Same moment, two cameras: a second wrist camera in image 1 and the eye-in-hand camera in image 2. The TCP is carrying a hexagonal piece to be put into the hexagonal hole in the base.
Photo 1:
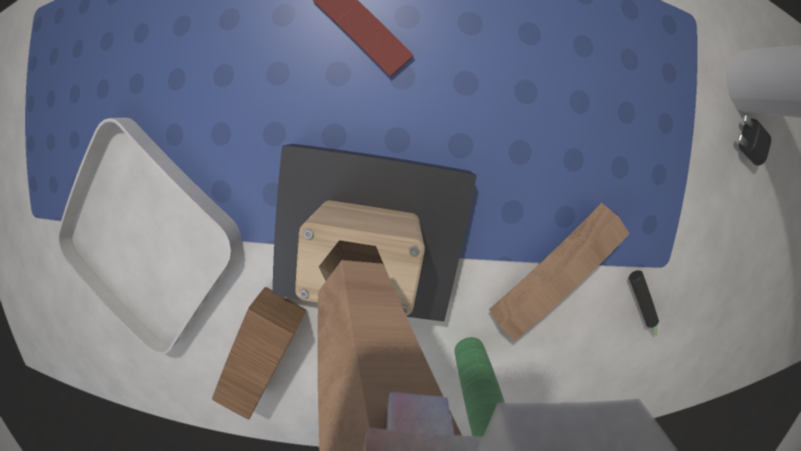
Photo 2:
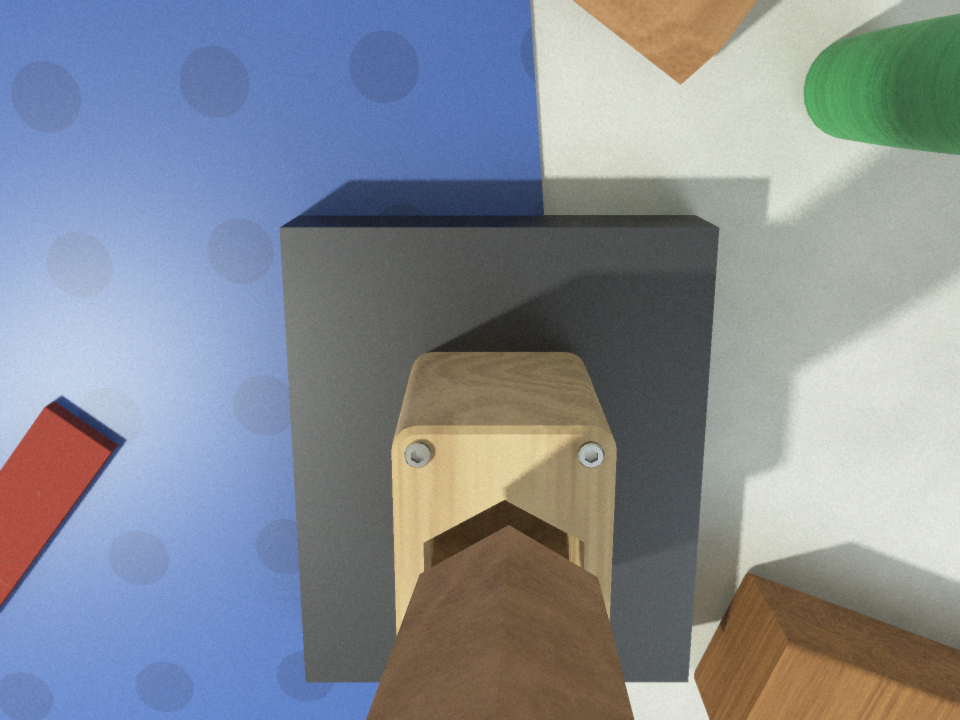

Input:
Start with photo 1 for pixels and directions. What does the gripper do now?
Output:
Swing the hexagonal piece's tail end 11 degrees to the left and 4 degrees away from the viewer, pivoting on its tip. Shift the hexagonal piece 5 mm to the left. Then slide it straight in.
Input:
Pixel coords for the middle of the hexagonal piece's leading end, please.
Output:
[358, 294]
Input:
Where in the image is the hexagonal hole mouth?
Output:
[353, 272]
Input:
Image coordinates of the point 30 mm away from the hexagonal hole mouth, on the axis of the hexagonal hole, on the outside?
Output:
[346, 297]
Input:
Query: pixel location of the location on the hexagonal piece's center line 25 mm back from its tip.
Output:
[363, 320]
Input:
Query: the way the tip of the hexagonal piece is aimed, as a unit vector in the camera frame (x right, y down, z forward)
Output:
[-0.20, -0.25, 0.95]
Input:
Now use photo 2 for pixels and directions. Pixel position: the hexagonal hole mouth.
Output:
[503, 584]
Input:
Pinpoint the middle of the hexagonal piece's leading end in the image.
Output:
[508, 625]
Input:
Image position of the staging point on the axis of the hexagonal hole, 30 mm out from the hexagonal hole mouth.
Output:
[507, 667]
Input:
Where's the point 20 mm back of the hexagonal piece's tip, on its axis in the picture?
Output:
[505, 669]
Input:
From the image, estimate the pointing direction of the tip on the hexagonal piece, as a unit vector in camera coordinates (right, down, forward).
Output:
[0.05, -0.07, 1.00]
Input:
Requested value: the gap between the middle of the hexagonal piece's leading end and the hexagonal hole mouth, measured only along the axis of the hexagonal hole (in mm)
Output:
25
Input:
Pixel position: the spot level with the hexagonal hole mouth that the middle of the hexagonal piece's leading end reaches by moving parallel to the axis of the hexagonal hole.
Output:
[504, 562]
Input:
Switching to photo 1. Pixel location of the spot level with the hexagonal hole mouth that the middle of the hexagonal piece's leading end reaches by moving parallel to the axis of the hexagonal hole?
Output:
[363, 274]
